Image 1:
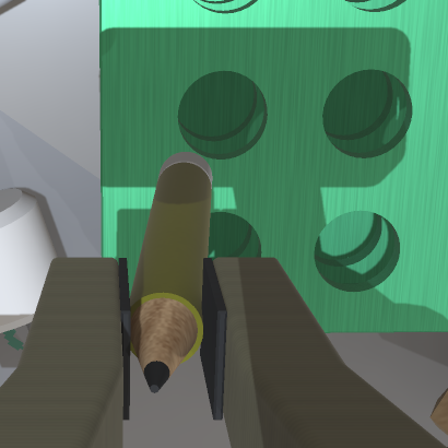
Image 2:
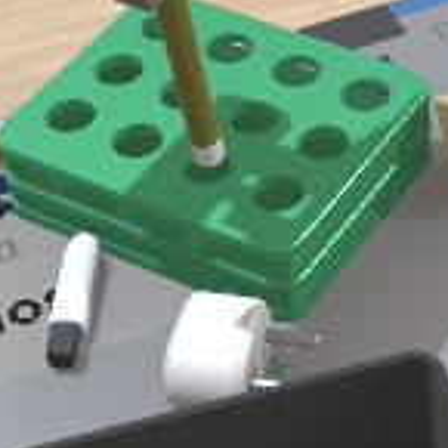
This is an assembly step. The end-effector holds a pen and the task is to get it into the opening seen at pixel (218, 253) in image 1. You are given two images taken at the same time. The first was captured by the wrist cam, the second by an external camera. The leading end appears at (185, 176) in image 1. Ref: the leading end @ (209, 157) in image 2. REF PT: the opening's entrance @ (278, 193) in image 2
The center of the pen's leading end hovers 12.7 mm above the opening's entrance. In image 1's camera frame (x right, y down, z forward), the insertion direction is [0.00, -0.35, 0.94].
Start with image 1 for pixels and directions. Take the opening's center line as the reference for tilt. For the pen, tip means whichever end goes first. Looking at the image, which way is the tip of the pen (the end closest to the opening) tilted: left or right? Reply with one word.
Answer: right
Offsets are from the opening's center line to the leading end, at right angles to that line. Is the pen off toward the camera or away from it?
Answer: toward
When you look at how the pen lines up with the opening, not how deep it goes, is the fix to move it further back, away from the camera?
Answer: Yes
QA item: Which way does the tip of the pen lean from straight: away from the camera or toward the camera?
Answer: The tip leans 2° away from the camera.
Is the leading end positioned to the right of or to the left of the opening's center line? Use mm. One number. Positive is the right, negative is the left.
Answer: -1.7
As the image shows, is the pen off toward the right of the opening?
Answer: No
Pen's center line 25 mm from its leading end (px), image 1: (179, 216)
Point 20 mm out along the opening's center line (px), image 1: (229, 290)
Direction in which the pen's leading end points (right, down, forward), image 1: [0.11, -0.34, 0.93]
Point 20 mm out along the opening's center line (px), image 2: (273, 143)
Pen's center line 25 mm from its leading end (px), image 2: (194, 98)
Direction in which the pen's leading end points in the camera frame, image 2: [0.12, 0.64, 0.76]
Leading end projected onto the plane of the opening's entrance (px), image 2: (214, 188)
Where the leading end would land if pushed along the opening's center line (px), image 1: (180, 158)
